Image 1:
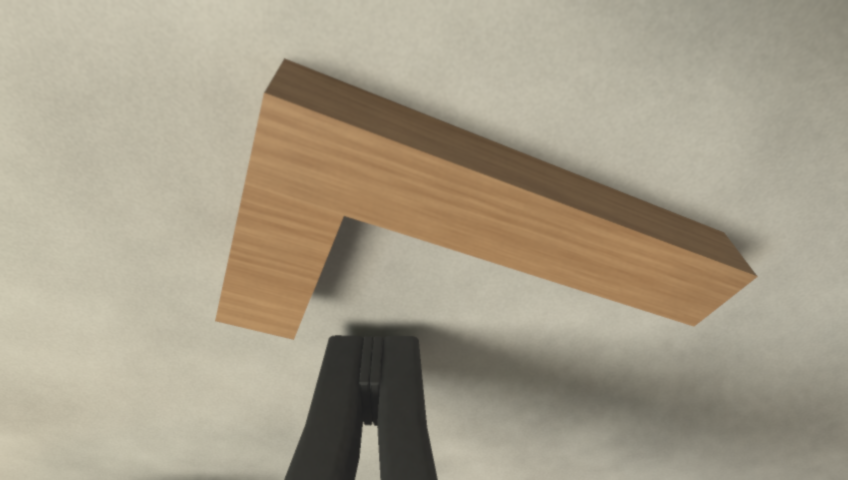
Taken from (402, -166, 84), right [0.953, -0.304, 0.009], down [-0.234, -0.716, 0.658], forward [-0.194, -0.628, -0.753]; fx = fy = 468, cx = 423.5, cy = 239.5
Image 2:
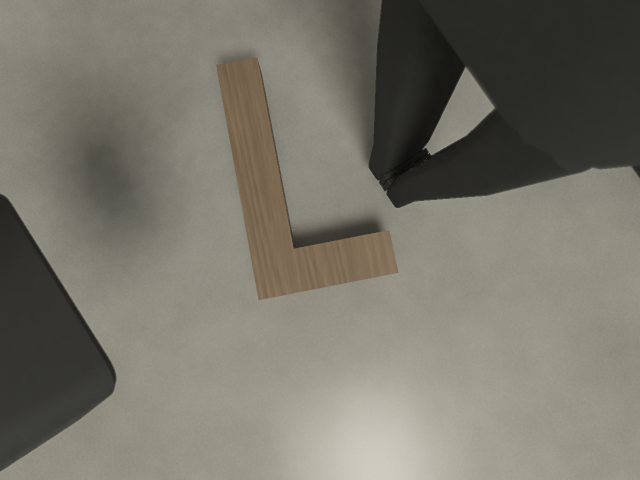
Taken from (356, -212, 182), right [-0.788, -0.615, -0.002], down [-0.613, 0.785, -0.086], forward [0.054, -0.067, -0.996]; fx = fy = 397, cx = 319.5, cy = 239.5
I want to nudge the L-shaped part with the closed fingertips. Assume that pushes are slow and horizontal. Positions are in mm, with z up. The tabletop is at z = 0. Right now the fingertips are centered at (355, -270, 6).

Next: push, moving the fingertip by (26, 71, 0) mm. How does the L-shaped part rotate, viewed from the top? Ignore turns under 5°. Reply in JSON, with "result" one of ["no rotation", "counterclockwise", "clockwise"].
{"result": "clockwise"}
